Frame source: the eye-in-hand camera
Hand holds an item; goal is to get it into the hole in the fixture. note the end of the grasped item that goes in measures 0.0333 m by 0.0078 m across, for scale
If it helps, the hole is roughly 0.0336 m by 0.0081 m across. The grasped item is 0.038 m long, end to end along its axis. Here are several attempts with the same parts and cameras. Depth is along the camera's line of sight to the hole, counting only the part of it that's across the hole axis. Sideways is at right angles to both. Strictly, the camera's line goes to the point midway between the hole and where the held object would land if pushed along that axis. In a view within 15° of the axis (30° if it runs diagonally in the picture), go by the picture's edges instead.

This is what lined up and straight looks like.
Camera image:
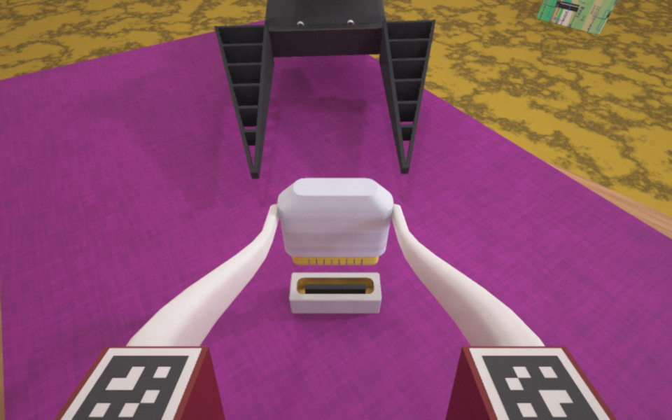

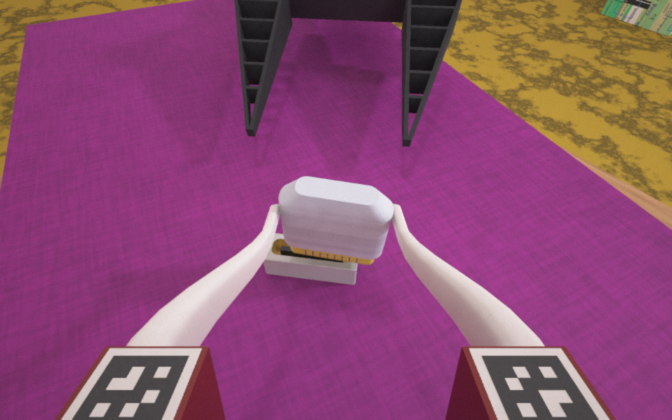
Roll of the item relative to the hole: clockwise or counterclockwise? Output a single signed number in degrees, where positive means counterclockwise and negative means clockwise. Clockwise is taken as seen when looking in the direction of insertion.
-1.4

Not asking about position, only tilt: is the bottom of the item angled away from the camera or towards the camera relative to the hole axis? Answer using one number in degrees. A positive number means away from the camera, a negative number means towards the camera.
4.3

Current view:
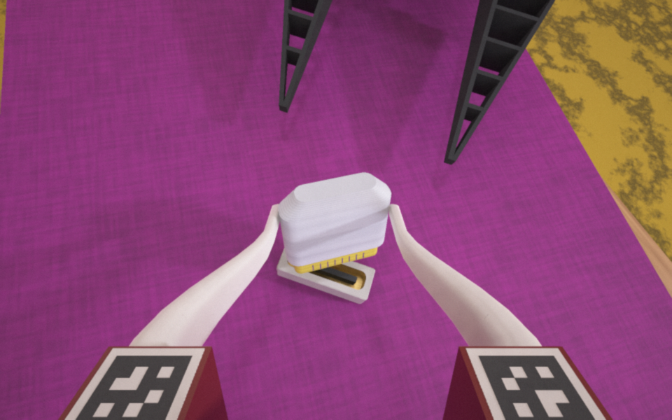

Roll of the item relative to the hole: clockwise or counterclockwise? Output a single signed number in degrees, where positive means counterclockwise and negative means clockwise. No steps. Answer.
33.3

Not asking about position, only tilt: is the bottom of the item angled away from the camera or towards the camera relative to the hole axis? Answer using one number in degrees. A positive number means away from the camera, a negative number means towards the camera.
-15.3

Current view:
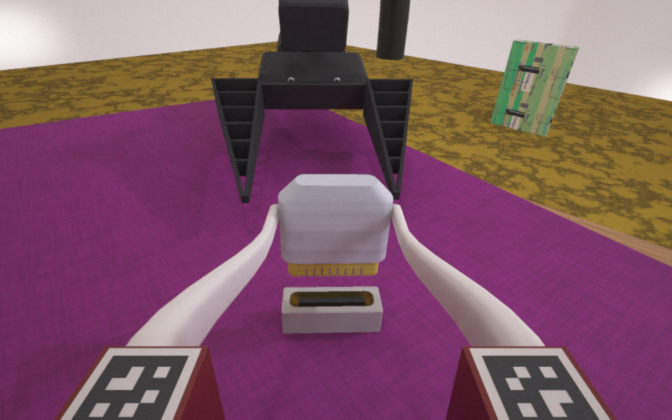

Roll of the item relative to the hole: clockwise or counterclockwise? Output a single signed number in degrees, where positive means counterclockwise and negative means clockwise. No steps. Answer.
0.0

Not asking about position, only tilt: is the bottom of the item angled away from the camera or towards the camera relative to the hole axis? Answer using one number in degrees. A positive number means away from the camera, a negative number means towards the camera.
-0.3
